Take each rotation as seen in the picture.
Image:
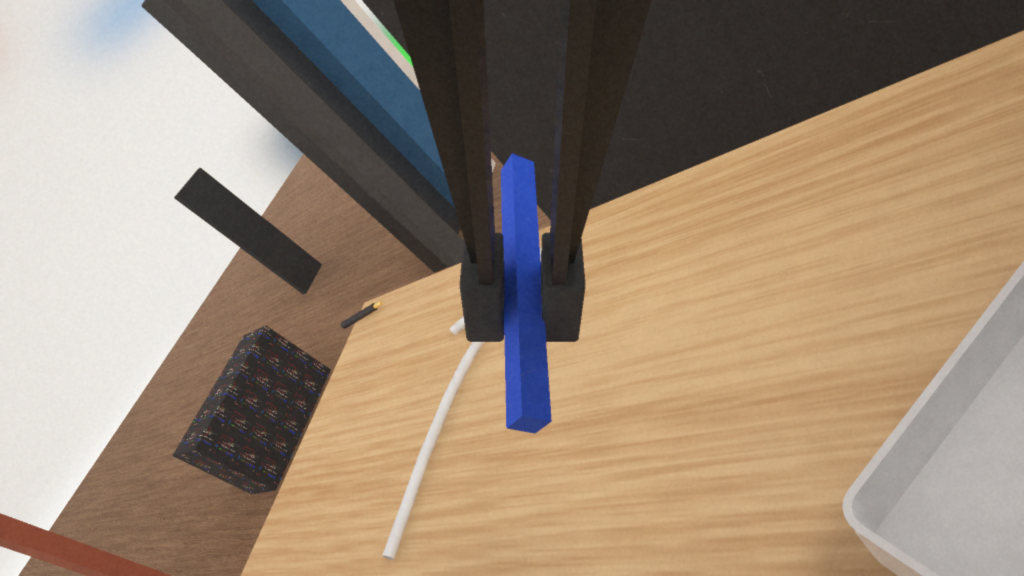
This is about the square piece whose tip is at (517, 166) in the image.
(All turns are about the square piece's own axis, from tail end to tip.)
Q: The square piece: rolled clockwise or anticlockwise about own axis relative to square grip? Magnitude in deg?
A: Clockwise, 28°
